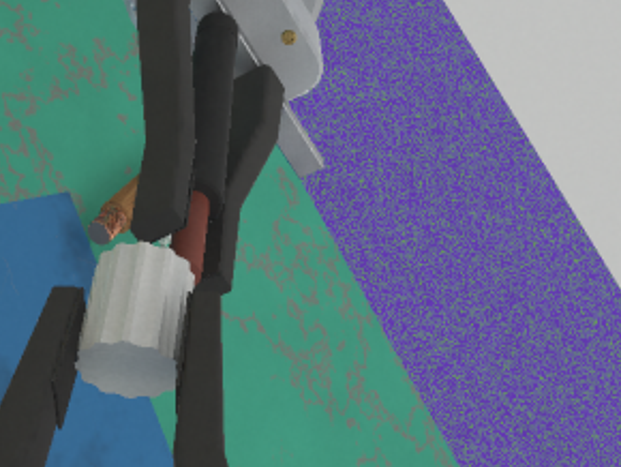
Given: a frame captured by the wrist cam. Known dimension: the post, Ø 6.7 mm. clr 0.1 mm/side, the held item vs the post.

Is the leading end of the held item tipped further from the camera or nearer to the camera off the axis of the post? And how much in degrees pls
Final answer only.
14.5° nearer
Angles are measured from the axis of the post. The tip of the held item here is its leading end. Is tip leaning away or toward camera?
toward
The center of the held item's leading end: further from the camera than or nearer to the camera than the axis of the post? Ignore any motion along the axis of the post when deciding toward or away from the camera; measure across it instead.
Nearer
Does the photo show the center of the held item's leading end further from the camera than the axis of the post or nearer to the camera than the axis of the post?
Nearer
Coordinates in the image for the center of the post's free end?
[183, 274]
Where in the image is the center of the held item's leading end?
[145, 272]
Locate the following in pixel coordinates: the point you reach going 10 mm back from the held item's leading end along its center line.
[135, 324]
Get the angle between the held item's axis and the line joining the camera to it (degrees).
55.4
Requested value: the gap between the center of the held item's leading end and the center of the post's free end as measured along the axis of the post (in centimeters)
0.81
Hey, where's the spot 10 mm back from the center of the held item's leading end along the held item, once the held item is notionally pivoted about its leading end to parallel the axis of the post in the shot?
[136, 313]
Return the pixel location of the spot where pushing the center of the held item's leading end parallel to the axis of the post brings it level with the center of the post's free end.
[151, 242]
